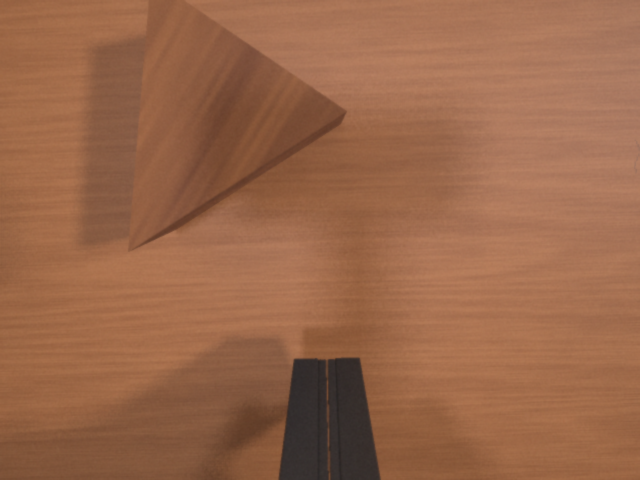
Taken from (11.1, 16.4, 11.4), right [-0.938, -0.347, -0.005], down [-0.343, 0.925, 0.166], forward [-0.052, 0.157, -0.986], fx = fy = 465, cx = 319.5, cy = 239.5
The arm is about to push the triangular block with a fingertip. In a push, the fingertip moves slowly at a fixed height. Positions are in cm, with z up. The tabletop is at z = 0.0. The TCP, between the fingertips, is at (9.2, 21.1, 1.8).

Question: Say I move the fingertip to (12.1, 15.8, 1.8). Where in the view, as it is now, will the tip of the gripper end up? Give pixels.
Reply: (285, 114)

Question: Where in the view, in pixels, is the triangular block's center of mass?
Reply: (224, 124)

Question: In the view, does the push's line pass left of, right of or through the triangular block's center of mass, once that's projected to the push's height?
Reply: Right of it

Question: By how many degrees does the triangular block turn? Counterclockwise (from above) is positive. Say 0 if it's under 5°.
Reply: 40
